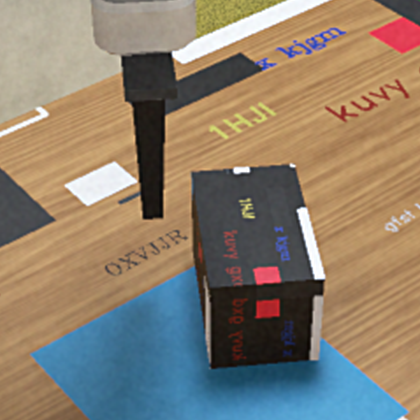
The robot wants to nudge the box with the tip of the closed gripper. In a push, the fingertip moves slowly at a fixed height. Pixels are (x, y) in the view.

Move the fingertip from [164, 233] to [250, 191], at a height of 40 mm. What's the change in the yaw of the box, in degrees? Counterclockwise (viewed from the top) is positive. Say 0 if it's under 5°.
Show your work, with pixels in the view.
In the view, it goes mostly right.
The center of mass is at [253, 263]. Projected to the push's height, it's at [253, 246].
The push's line passes above the center of mass.
Pushing right, above the center of mass, turns it clockwise.
Answer: -34
